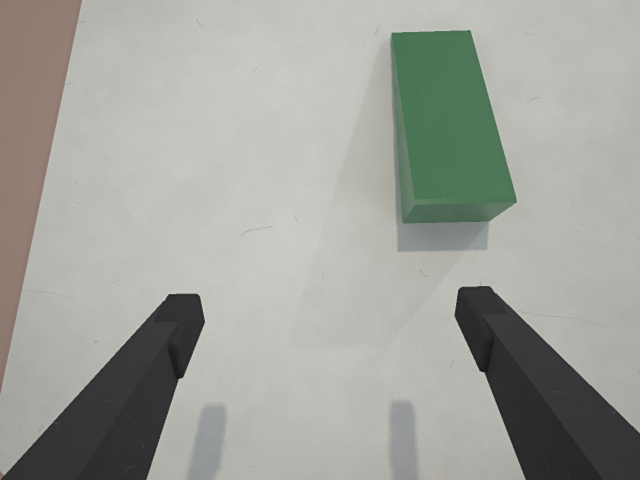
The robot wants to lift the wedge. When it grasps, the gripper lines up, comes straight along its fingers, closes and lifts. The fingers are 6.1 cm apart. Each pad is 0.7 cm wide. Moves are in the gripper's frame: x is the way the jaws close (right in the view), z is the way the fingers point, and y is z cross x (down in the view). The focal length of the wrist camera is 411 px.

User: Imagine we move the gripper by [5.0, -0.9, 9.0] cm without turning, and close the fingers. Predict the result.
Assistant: It's held firmly, and lifts cleanly.

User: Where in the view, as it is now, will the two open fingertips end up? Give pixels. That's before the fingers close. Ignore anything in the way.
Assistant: [370, 159] and [514, 155]

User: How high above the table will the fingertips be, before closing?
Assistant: 0.6 cm

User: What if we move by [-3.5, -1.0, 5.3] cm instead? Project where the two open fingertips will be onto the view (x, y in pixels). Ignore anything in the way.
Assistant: [137, 194] and [313, 189]
